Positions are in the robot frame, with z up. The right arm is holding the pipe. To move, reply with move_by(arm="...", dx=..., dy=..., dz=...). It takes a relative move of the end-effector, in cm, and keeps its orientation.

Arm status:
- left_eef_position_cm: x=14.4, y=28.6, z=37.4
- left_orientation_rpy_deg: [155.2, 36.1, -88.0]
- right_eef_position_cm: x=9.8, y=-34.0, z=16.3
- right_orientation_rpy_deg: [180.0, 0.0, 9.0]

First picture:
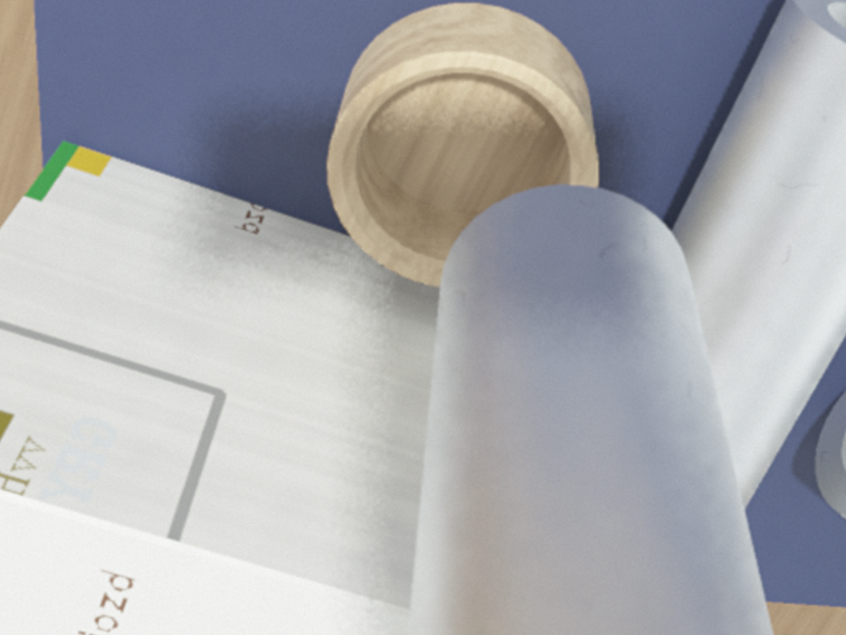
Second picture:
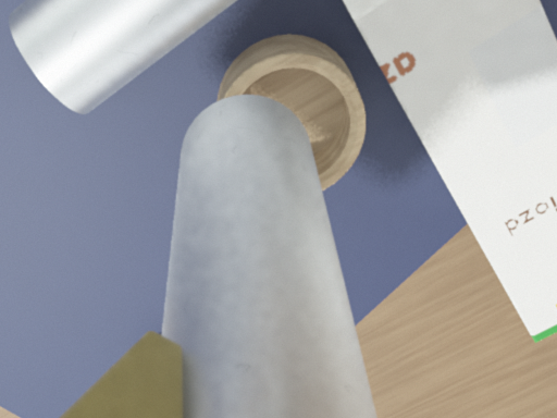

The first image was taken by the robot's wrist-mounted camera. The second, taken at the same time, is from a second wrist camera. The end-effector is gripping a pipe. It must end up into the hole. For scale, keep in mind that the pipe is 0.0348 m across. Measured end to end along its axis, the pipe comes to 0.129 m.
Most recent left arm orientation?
[155.2, 36.1, -88.0]

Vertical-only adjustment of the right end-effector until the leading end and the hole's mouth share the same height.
move_by(arm="right", dx=0.0, dy=0.0, dz=-3.8)

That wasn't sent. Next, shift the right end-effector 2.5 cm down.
move_by(arm="right", dx=0.0, dy=0.0, dz=-2.5)
